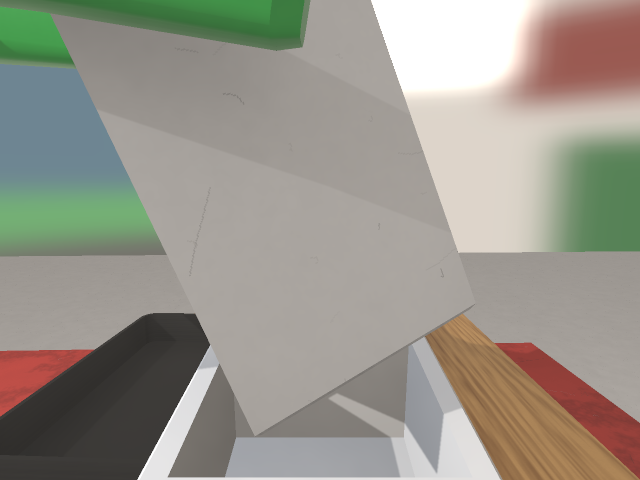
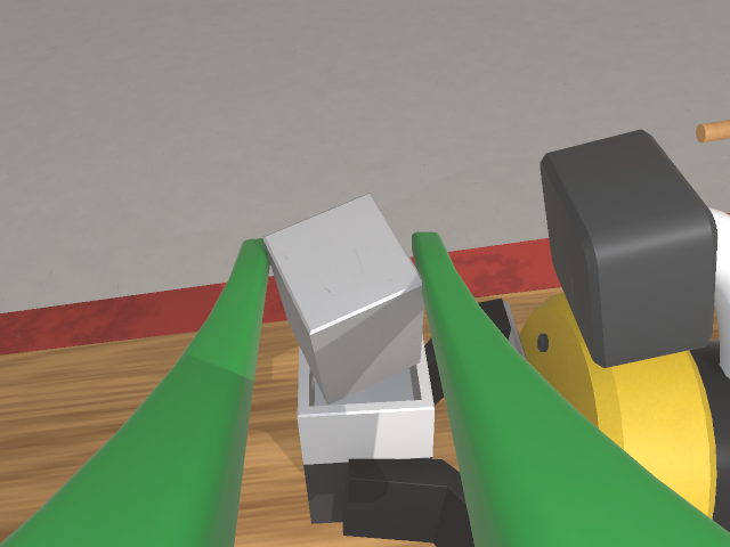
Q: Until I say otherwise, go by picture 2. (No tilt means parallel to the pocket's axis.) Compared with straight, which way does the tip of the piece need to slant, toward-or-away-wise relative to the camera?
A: Toward the camera
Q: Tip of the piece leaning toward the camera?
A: No
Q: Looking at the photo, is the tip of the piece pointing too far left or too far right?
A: It's pointing too far right.
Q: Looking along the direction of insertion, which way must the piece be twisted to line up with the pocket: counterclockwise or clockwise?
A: clockwise
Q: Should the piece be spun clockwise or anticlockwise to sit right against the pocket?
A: clockwise
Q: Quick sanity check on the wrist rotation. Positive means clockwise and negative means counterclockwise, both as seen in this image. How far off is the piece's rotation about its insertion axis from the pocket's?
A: -22°
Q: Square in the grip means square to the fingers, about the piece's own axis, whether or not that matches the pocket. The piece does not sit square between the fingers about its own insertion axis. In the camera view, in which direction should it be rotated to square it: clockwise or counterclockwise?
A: Clockwise
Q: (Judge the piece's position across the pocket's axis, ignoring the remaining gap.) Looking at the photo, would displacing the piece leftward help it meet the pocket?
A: No
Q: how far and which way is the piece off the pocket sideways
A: 2 mm left
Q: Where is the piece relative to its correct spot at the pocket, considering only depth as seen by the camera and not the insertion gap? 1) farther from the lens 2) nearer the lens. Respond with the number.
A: 1
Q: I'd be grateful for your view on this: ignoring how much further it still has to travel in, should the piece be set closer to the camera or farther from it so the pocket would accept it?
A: closer
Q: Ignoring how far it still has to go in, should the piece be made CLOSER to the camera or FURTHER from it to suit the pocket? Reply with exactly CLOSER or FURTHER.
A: CLOSER
